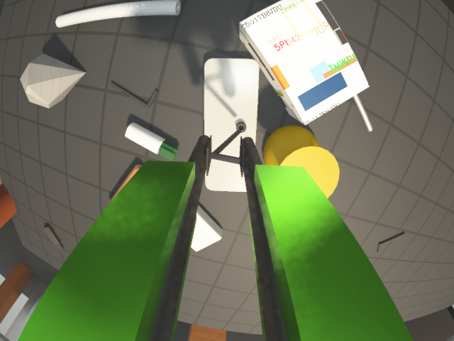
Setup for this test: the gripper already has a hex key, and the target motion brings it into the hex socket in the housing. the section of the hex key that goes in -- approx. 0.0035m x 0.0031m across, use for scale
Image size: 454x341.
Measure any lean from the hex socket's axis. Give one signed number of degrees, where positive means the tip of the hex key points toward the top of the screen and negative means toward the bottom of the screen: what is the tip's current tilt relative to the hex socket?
5

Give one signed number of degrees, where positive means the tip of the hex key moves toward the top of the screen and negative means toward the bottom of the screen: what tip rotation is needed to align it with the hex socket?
-5

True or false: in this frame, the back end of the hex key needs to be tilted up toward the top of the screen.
True

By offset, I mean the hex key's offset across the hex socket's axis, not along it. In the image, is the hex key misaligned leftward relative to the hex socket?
Yes

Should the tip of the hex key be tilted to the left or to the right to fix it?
The tip should be tilted to the left.

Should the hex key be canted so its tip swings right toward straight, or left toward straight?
Left
